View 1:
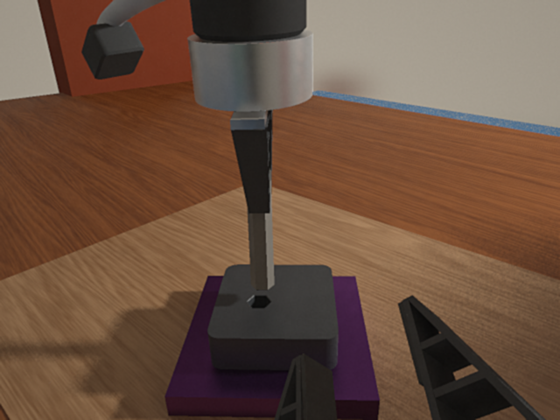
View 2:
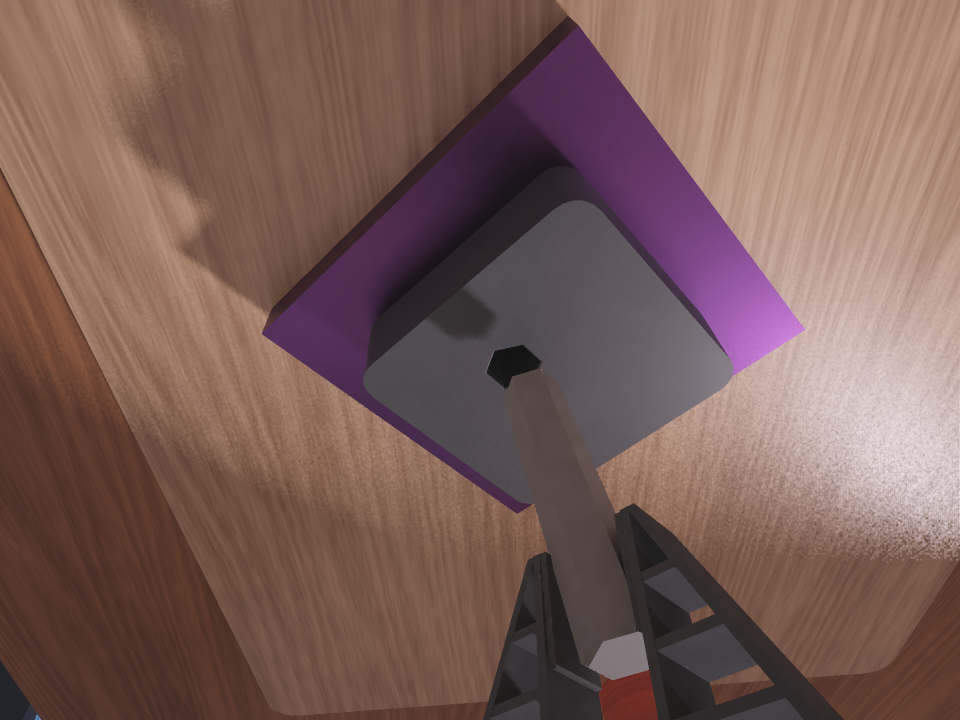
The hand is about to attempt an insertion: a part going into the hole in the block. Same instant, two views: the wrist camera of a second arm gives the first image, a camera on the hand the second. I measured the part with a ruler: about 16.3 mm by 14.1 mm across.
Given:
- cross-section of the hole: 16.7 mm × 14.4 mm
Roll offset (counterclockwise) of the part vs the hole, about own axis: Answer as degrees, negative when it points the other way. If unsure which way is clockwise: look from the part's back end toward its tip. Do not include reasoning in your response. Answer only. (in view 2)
1
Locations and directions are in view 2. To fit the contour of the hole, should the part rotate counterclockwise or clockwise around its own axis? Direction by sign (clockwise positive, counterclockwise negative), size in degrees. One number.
1
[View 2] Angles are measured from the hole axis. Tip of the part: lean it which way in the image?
Right
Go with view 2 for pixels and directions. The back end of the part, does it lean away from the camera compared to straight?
No
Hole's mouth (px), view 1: (259, 301)
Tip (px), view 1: (262, 286)
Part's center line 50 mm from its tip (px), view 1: (259, 217)
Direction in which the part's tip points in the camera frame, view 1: [0.02, 0.95, 0.31]
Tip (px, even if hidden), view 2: (530, 390)
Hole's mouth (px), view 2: (513, 367)
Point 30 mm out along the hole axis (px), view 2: (524, 436)
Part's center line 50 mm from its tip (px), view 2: (577, 518)
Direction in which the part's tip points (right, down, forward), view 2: [-0.14, -0.52, 0.85]
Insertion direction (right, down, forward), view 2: [-0.05, -0.59, 0.81]
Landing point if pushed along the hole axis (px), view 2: (526, 367)
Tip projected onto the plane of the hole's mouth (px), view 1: (263, 299)
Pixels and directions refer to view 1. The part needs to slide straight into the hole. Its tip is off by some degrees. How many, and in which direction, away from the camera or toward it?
7 degrees, toward the camera.
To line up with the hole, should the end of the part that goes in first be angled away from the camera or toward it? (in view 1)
away
